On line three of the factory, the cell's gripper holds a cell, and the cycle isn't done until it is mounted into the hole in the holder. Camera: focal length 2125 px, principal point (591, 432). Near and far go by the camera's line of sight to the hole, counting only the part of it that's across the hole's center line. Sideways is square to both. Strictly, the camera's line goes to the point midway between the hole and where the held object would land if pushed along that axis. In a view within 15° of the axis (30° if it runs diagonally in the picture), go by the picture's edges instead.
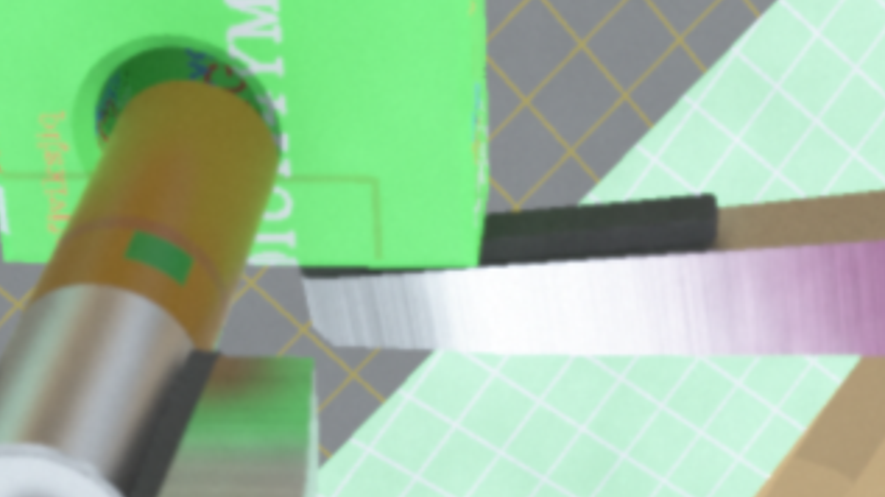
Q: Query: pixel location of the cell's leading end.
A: (197, 152)

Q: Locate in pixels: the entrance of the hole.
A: (177, 135)

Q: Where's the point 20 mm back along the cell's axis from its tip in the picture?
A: (142, 282)

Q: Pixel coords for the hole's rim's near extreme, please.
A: (212, 63)

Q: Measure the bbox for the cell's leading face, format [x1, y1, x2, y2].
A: [115, 78, 279, 222]

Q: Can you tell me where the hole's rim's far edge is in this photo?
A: (142, 205)

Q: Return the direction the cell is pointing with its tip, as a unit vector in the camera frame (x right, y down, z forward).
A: [0.07, -0.61, 0.79]

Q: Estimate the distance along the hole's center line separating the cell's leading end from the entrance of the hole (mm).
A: 1.2

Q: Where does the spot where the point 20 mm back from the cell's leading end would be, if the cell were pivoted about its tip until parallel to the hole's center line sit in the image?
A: (151, 247)

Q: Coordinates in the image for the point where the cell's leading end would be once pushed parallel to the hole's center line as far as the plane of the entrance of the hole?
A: (200, 147)

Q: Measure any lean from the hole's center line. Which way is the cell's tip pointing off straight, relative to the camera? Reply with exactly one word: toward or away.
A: toward
